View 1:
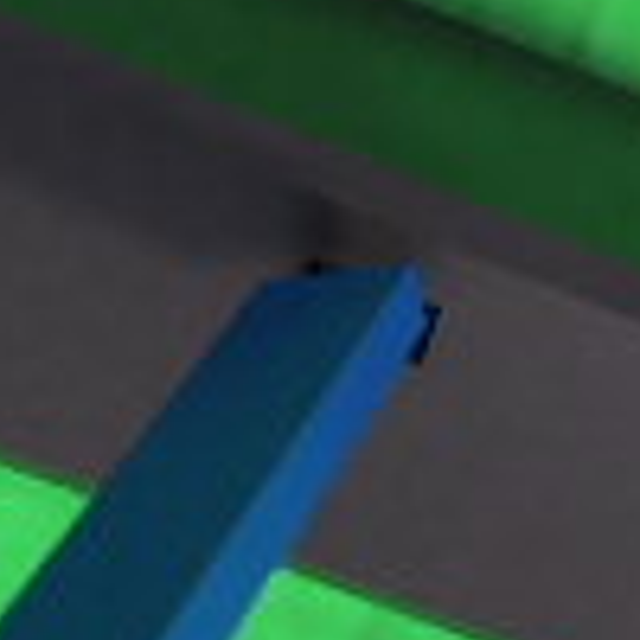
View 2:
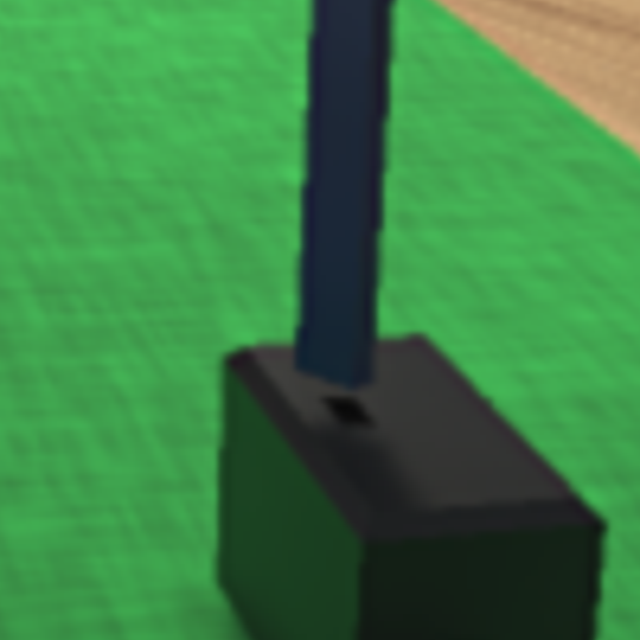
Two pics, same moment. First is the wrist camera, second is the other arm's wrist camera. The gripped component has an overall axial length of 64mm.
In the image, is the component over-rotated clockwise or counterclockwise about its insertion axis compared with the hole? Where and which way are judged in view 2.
counterclockwise
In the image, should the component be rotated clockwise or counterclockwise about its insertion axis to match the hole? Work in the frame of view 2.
clockwise
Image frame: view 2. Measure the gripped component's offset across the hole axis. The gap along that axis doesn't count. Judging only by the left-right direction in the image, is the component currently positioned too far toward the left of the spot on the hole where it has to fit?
Yes
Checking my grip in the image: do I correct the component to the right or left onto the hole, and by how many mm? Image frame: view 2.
Right, 2 mm
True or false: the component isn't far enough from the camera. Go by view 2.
True
